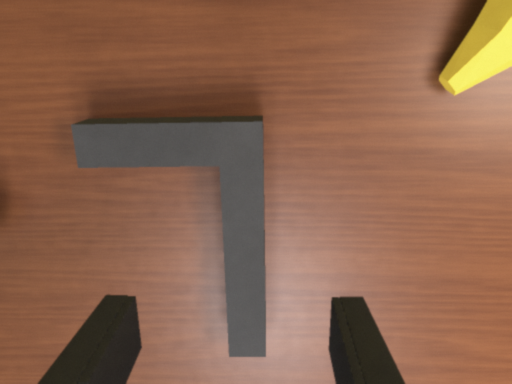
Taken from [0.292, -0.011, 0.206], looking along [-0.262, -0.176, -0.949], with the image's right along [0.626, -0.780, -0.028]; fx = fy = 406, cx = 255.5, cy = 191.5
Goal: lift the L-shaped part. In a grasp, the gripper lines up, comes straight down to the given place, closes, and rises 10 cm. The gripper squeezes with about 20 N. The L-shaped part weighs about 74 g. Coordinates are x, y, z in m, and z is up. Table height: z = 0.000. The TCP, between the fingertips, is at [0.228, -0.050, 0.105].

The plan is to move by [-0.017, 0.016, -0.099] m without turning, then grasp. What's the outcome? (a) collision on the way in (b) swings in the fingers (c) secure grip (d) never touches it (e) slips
a

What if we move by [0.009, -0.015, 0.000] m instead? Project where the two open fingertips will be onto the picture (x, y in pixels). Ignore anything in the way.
[199, 329] and [390, 331]

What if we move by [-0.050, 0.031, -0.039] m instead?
[35, 301] and [173, 302]

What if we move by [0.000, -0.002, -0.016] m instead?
[157, 294] and [326, 295]
